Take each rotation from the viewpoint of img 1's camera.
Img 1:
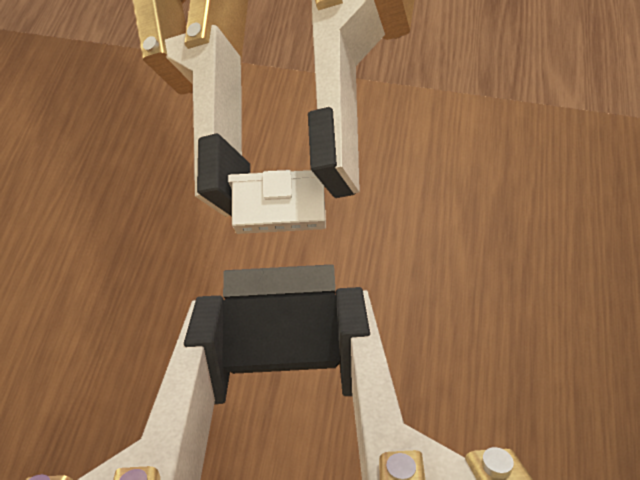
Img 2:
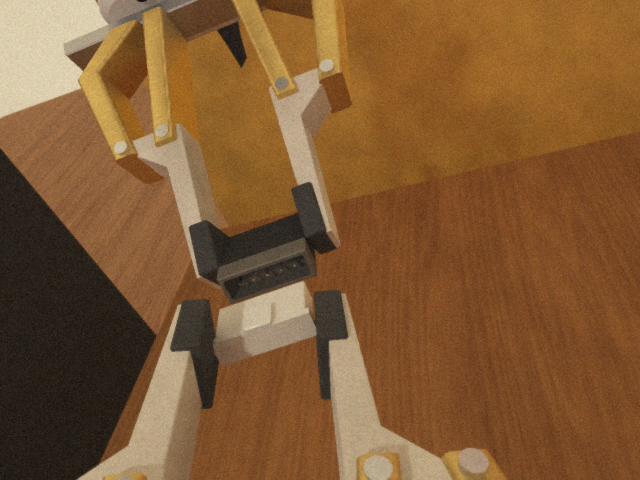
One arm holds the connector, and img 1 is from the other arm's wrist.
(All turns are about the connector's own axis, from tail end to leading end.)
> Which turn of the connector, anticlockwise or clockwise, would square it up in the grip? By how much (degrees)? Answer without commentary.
Anticlockwise, 17.9 degrees

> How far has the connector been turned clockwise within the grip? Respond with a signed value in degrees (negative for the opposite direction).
17.9
